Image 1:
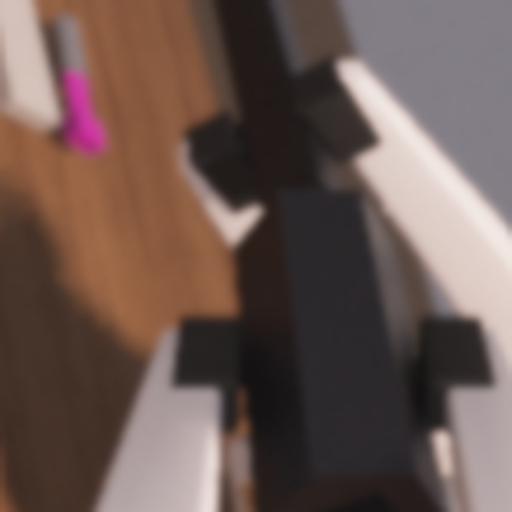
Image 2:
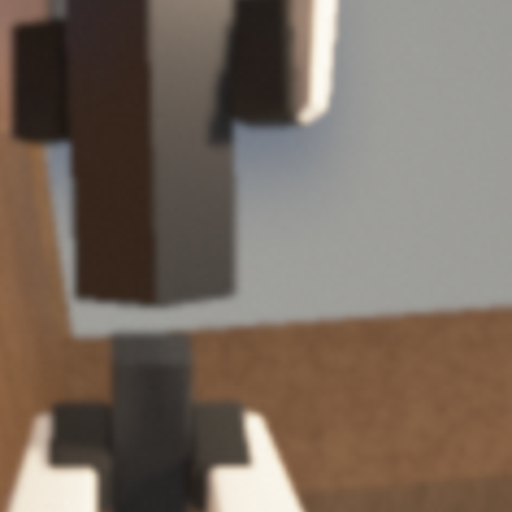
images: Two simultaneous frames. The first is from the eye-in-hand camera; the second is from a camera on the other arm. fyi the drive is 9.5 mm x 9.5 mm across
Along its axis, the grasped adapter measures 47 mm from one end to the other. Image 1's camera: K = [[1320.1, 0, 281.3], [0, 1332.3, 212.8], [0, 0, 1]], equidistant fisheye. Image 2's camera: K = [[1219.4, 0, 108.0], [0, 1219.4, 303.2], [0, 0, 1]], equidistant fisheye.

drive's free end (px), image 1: [305, 215]
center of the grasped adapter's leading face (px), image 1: [313, 245]
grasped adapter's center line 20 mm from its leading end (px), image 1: [329, 354]
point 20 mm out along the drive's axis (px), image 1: [334, 329]
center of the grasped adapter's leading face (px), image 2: [155, 289]
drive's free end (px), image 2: [151, 347]
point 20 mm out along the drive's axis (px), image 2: [153, 184]
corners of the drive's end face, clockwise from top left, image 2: [111, 331], [188, 331], [193, 363], [111, 363]
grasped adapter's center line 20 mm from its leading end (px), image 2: [150, 119]
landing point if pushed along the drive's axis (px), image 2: [154, 343]
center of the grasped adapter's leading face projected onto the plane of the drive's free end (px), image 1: [303, 208]
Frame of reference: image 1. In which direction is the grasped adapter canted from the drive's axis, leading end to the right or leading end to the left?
right
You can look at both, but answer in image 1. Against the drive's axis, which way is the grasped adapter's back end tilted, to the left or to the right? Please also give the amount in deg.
left, 4 deg
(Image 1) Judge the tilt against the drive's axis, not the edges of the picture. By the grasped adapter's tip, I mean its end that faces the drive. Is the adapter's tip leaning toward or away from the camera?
It's leaning away from the camera.
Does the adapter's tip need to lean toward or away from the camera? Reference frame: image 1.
It needs to lean toward the camera.
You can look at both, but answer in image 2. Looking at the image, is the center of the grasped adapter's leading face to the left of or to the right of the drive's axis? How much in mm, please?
right, 0.4 mm
